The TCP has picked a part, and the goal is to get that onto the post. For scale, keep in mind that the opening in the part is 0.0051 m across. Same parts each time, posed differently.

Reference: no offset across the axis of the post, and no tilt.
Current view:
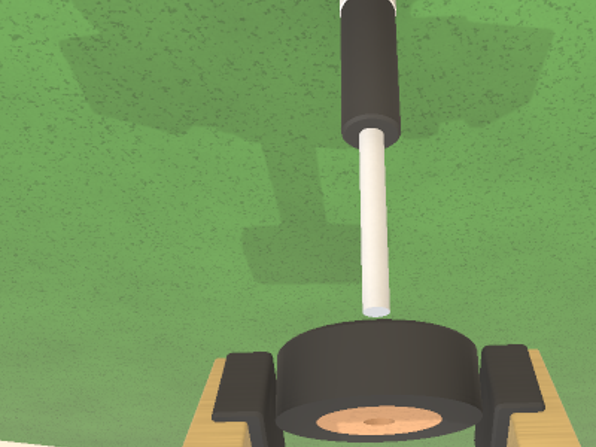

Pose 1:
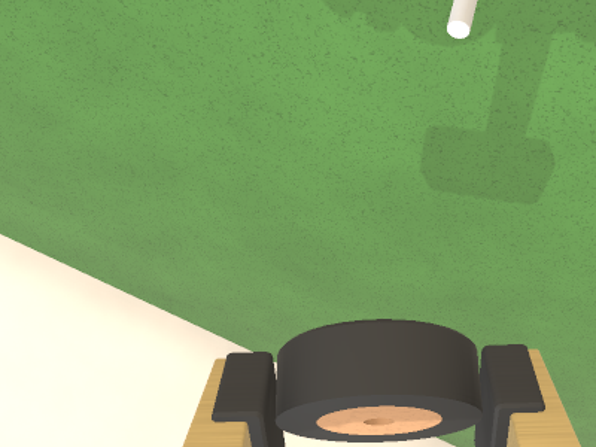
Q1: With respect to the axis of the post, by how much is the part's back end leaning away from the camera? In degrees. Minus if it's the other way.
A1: -2
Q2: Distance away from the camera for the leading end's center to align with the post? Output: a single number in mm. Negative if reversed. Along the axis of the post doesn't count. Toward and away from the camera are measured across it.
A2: -1.9
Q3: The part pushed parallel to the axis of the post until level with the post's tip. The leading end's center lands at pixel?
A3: (457, 36)
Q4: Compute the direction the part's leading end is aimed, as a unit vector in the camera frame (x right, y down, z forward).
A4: [-0.03, -0.92, 0.39]

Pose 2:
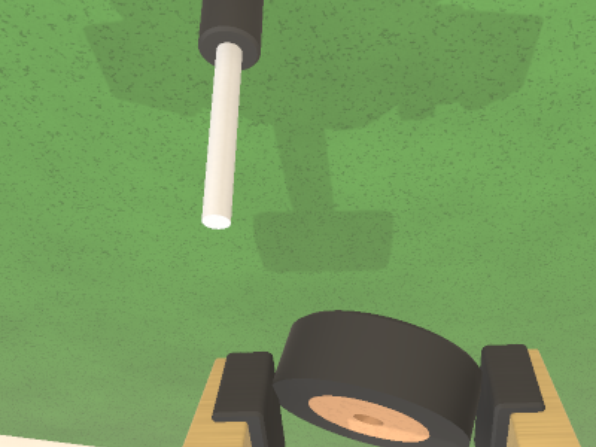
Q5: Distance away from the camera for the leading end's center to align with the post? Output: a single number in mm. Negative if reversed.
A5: -6.8
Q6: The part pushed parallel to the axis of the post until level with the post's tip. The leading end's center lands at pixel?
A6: (383, 246)
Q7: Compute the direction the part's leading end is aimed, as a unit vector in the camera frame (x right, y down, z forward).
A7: [0.25, -0.87, 0.41]

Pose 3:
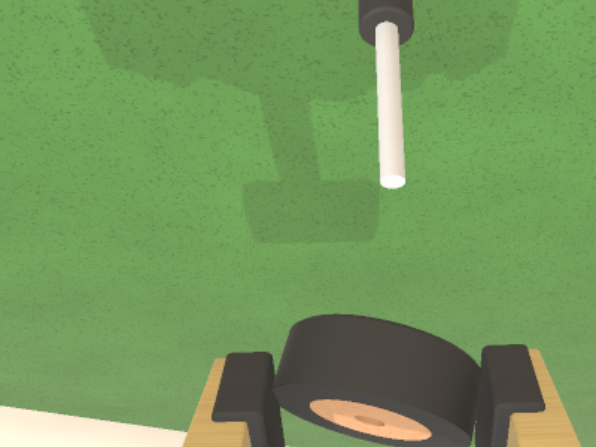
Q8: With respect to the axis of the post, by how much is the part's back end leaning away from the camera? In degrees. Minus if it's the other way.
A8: -1
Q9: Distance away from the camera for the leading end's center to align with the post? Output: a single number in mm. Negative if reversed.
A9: -0.2
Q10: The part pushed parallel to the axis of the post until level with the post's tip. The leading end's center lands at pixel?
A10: (380, 182)
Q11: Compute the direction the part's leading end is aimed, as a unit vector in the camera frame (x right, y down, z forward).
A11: [0.23, -0.89, 0.38]
